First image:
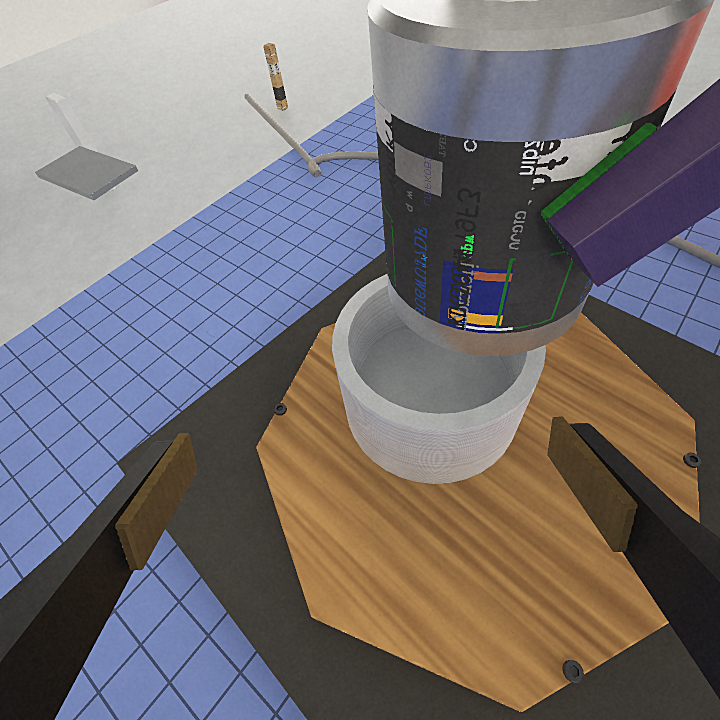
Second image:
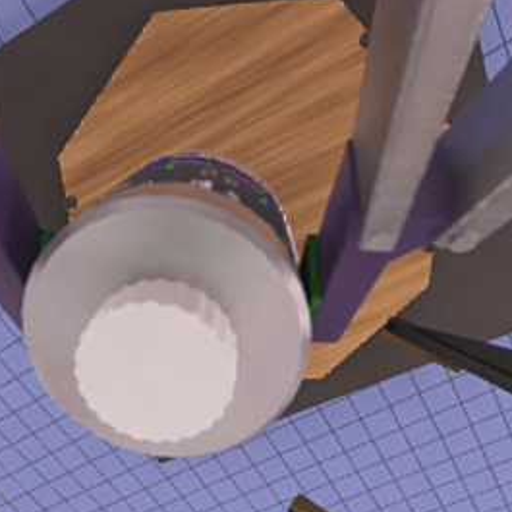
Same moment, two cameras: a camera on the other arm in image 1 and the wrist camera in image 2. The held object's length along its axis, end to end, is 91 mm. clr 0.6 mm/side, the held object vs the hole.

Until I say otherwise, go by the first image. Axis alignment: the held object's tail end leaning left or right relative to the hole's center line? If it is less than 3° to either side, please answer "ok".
ok
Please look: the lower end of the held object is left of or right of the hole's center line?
Right
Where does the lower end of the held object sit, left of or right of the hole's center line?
Right
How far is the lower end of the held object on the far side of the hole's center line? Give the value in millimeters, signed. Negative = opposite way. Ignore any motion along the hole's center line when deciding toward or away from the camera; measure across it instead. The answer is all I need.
9
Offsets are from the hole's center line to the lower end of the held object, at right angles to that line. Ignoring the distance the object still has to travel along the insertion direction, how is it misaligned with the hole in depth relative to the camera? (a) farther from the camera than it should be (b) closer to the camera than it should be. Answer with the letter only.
a
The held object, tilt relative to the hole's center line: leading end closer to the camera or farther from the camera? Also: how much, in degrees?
Closer, 1°
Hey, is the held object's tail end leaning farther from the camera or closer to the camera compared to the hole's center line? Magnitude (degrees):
Farther, 1°
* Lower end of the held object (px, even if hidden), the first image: [481, 285]
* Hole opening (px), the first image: [435, 336]
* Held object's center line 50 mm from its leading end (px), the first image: [505, 132]
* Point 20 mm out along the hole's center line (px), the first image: [438, 296]
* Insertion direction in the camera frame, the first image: [0.09, 0.59, 0.81]
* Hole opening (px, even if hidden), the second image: [201, 272]
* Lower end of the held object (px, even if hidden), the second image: [196, 244]
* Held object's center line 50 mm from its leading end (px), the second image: [179, 297]
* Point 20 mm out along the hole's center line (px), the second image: [198, 290]
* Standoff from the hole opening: 18 mm
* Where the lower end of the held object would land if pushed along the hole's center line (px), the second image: [199, 231]
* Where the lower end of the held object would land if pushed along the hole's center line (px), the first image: [475, 321]
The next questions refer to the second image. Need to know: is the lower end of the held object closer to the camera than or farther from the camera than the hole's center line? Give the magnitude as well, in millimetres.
Closer, 16 mm
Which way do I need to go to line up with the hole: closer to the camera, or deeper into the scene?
Deeper into the scene.
